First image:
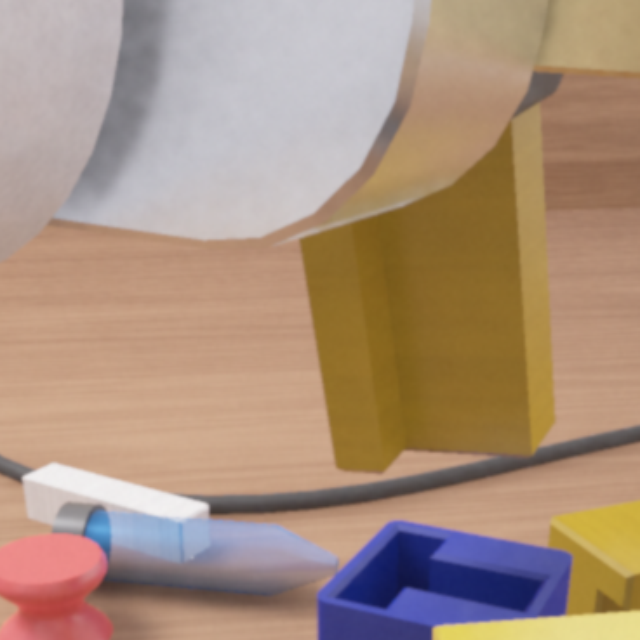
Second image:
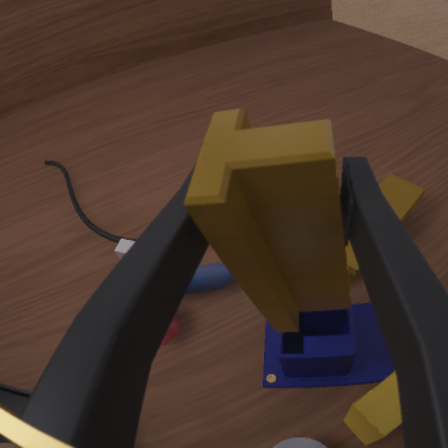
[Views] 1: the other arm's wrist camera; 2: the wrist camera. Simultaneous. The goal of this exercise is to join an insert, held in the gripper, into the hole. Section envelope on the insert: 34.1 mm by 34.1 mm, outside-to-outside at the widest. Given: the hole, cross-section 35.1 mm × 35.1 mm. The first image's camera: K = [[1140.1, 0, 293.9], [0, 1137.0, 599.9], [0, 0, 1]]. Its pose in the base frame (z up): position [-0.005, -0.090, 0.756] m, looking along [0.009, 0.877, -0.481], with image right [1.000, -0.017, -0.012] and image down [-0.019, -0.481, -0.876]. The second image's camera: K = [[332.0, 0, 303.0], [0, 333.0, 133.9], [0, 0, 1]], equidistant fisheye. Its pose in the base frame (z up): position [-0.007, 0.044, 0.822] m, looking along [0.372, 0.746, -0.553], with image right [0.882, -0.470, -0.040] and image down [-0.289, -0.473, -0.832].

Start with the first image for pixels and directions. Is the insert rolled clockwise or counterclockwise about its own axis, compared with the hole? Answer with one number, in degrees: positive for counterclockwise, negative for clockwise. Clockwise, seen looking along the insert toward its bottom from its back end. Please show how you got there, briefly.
Across its bottom, its midline runs from (379, 435) to (538, 444)
Matched to the hole, that would run from (378, 436) to (538, 443)
So it's rolled about 1° clockwise
Final answer: -1
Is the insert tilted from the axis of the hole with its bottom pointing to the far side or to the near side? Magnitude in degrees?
far side, 4°
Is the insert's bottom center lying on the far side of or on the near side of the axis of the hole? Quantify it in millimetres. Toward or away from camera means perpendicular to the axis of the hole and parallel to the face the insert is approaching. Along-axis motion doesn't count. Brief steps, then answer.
The first image: bottom at (456, 439), hole at (448, 575)
The second image: bottom at (314, 298), hole at (315, 322)
Let g be the gap along the axis, d the offset away from the first image's camera, and s the offset to the right in the first image
s ≈ -0.1 mm
In the first image it looks 25.6 mm out along the axis: 0.89 g + 0.46 d = 25.6
In the second image it looks 11.8 mm out along the axis: 0.41 g + 0.87 d + 0.29 s = 11.8
Solving: g = 28.7 mm, d = 0.1 mm
Final answer: far side, 0.1 mm
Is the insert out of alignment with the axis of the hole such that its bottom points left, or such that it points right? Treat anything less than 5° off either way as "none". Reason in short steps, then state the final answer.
Bottom at (456, 439)
30 mm back along its center line: (440, 283)
If it were straight, that would be at (465, 279)
The difference has a component of 24.7 px left
At about 5.75 px/mm, that's 24.7 / 5.75 = 4.3 mm
Its back end leans asin(4.3 / 30) = 8° that way, so its bottom points right
Final answer: right
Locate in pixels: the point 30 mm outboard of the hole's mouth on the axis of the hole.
(456, 433)
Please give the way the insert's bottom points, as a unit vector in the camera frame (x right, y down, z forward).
[0.16, 0.84, 0.51]
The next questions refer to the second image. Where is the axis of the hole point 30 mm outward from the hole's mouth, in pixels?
(314, 297)
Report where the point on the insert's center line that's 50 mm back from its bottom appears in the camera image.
(295, 245)
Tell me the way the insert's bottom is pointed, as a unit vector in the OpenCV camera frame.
[0.15, 0.76, 0.63]
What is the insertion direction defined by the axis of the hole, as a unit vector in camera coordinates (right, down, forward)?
[0.04, 0.83, 0.55]
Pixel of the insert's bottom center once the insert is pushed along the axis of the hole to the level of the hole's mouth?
(315, 322)
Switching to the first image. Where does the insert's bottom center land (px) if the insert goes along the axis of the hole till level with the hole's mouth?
(448, 574)
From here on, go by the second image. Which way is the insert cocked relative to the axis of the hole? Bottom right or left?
right
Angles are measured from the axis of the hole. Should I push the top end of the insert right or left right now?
Right
